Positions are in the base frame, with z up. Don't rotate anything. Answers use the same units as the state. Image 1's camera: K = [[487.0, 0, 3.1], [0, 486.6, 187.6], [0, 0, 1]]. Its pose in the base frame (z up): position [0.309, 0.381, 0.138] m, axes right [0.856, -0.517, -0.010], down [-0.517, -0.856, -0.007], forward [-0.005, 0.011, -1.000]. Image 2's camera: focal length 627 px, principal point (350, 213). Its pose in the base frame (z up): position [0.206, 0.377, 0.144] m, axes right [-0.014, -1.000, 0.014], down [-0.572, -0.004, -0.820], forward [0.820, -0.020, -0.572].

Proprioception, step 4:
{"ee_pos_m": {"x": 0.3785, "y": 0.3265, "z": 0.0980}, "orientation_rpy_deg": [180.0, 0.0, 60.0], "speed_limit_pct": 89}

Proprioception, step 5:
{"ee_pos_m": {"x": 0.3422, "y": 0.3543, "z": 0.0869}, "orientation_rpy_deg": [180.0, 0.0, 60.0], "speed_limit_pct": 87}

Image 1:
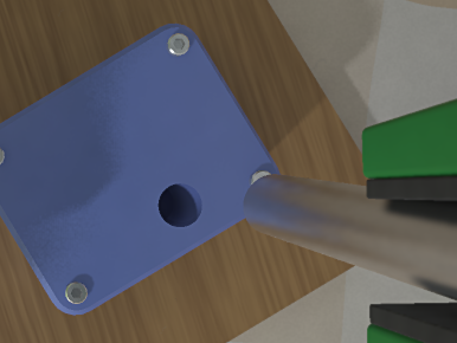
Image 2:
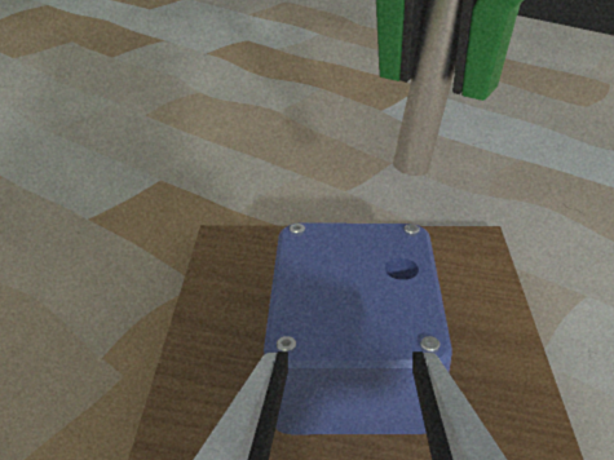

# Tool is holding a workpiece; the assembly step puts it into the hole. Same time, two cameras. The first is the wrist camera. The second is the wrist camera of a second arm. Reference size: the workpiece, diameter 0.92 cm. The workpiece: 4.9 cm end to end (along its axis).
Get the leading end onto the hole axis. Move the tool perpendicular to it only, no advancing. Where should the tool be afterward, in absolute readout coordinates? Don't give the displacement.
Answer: {"x": 0.3391, "y": 0.3550, "z": 0.0869}

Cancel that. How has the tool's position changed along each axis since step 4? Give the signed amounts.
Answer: {"x": -0.0363, "y": 0.0278, "z": -0.0111}

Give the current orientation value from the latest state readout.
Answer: [180.0, 0.0, 60.0]
